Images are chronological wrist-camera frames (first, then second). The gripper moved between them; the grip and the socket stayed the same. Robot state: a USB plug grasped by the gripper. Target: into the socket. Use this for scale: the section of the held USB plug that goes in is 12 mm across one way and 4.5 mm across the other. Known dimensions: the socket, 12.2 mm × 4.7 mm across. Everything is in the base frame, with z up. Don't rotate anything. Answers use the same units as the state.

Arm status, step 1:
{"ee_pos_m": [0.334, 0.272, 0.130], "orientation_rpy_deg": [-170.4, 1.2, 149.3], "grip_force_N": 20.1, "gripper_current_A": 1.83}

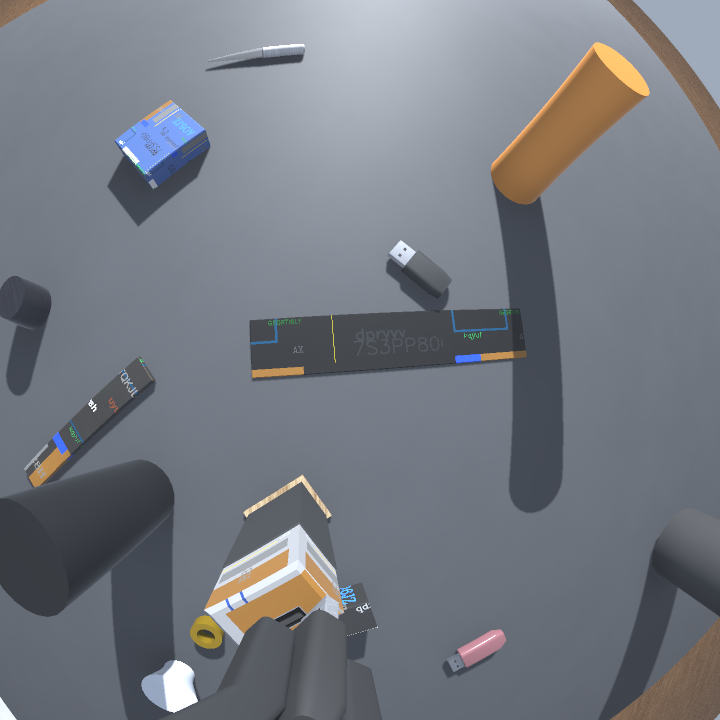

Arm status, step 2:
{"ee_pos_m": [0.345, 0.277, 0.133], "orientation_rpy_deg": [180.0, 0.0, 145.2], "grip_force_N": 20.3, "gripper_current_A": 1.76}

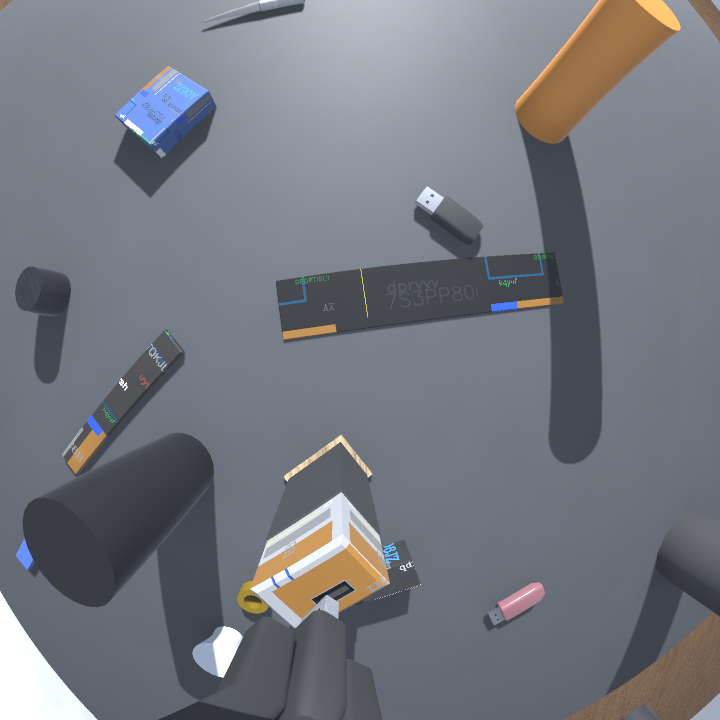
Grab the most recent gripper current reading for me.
1.76 A
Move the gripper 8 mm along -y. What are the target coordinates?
[0.345, 0.269, 0.133]
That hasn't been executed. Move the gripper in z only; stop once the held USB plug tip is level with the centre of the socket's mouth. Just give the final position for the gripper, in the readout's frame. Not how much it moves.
[0.345, 0.277, 0.129]
